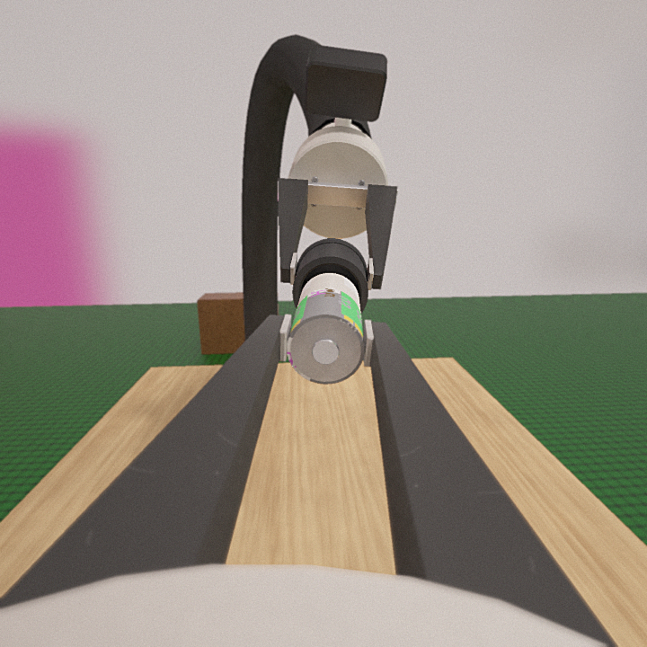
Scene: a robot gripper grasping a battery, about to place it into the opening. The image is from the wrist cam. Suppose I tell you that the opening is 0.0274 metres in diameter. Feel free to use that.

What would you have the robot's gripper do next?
It's lined up and straight, so guide it straight in.
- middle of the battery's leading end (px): [329, 301]
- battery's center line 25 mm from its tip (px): [327, 322]
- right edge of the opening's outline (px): [359, 296]
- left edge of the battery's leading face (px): [300, 299]
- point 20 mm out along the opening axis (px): [329, 308]
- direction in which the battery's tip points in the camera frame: [0.02, -0.36, 0.93]
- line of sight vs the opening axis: 18°
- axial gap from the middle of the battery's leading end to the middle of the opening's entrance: 10.5 mm
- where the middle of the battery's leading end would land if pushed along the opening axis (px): [330, 293]
